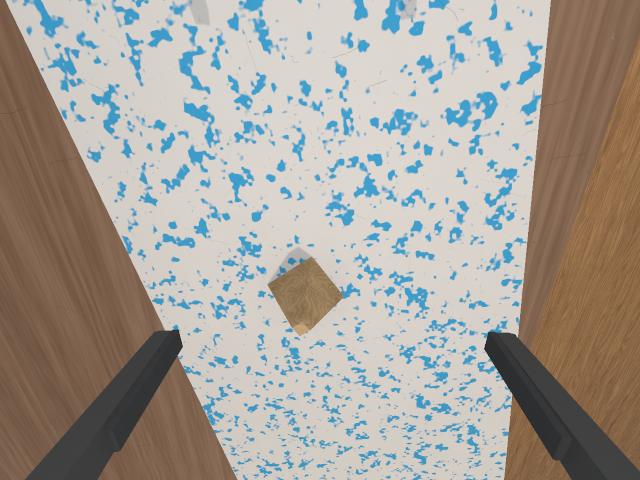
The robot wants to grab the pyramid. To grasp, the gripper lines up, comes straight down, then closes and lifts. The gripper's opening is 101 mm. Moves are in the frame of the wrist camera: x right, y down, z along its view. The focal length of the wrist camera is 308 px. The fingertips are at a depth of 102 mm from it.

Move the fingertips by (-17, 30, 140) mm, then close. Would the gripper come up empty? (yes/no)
yes

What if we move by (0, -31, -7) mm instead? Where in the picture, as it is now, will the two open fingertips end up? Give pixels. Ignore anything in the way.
(172, 247) and (499, 246)
